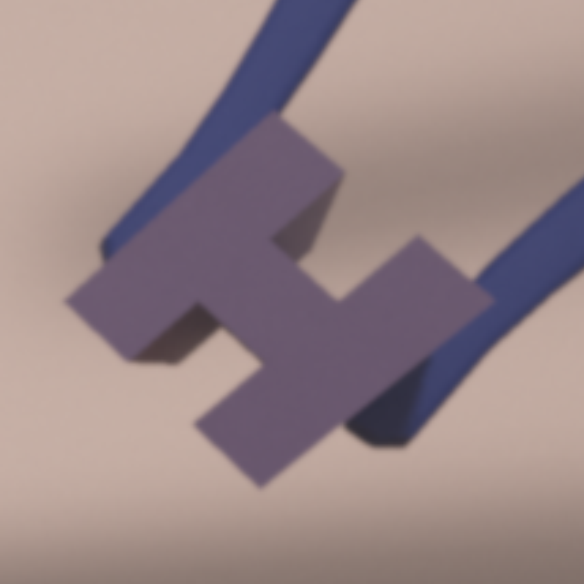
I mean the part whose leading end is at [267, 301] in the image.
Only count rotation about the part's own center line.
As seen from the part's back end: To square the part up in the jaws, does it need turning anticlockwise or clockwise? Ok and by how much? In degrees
Clockwise, 9.1°
